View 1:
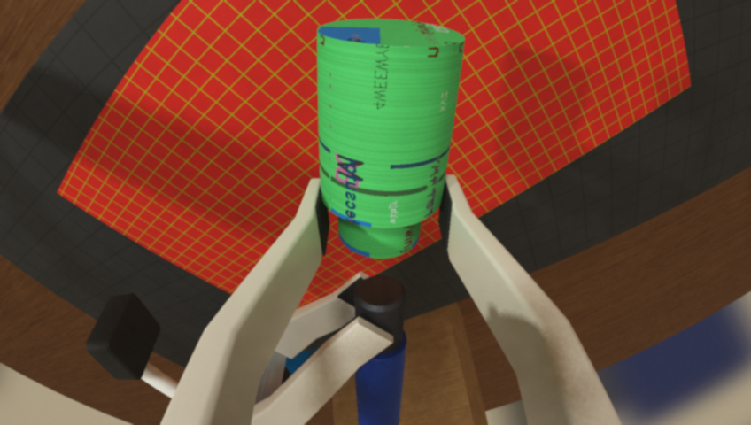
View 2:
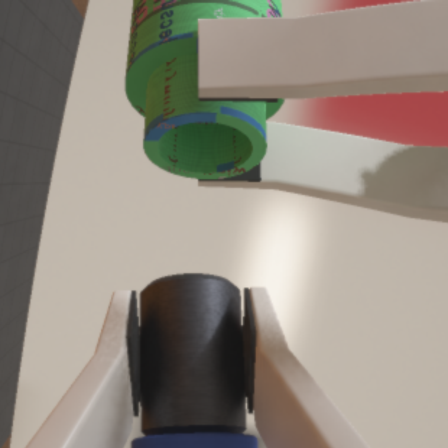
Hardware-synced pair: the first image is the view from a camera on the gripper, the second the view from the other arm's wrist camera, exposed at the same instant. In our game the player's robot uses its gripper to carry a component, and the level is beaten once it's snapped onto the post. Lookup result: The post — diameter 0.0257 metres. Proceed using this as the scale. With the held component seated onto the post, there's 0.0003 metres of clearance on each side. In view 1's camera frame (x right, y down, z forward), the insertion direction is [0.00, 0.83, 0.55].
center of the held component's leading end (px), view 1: (378, 231)
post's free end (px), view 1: (379, 290)
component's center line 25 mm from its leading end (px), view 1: (382, 180)
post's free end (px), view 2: (190, 287)
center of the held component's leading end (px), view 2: (205, 149)
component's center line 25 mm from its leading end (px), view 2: (206, 79)
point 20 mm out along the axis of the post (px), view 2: (187, 215)
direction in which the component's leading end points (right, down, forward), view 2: [-0.03, 0.96, -0.27]
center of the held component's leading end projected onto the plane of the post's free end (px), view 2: (210, 285)
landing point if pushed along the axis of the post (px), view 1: (378, 297)
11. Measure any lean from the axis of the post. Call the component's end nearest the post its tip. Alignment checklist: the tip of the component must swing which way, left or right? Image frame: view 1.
right
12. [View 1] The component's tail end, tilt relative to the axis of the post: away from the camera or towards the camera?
towards
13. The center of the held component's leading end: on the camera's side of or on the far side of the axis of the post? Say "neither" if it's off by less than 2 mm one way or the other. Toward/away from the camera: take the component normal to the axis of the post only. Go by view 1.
camera's side
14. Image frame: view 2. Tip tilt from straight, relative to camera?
2.7° toward the camera.
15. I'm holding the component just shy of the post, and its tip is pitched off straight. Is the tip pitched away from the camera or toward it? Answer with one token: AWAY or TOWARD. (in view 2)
TOWARD
